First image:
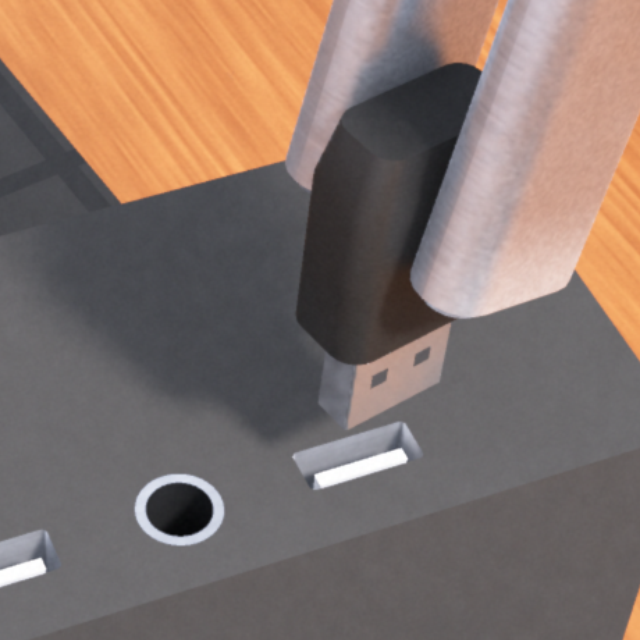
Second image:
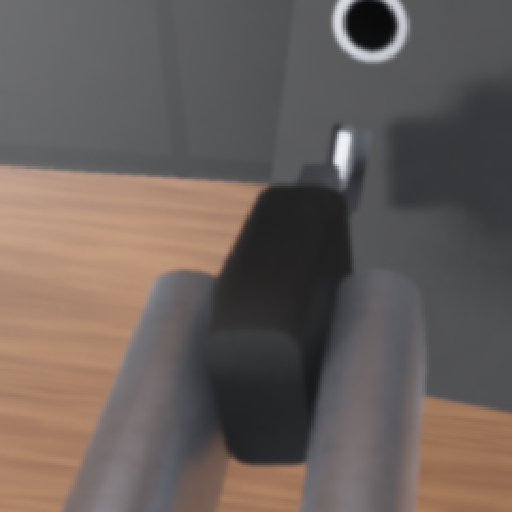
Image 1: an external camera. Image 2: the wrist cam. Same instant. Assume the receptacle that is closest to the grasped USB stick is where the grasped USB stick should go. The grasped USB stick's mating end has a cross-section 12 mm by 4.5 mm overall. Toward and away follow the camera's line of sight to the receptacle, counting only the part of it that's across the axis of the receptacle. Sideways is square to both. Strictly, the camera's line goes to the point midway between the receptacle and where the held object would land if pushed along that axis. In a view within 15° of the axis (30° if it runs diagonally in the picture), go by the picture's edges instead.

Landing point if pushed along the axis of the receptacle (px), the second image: [340, 177]
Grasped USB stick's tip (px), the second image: [326, 209]
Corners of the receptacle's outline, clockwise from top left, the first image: [291, 454], [403, 420], [425, 456], [311, 491]
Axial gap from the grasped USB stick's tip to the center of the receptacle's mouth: 9.8 mm
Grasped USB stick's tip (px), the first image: [378, 393]
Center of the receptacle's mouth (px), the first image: [358, 455]
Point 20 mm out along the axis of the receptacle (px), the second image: [315, 241]
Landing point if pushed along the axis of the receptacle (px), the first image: [369, 456]
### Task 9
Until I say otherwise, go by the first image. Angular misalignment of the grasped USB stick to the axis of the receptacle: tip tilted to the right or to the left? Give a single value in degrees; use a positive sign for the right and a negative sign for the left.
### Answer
-0.8
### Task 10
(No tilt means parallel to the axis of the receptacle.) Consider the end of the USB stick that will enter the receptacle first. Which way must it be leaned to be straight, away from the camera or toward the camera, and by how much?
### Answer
Away from the camera, 2.6°
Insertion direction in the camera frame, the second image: [0.02, -0.49, 0.87]
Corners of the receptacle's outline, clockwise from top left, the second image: [333, 122], [372, 131], [356, 217], [319, 209]
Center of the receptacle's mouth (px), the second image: [344, 171]
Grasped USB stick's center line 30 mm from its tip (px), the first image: [418, 161]
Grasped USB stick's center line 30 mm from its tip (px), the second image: [275, 359]
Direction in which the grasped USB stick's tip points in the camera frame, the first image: [-0.03, 0.68, 0.73]
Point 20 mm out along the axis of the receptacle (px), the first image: [377, 322]
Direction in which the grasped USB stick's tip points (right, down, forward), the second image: [0.00, -0.52, 0.85]
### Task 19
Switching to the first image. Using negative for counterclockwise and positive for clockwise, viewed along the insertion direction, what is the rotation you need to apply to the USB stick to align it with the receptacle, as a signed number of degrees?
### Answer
+13.6°
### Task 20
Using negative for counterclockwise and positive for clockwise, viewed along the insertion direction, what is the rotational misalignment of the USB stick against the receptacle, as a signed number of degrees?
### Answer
-13.6°
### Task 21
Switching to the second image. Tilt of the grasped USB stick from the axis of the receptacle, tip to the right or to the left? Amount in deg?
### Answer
Left, 2.2 deg
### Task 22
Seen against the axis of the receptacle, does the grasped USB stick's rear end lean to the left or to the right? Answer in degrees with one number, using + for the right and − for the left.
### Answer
2.2
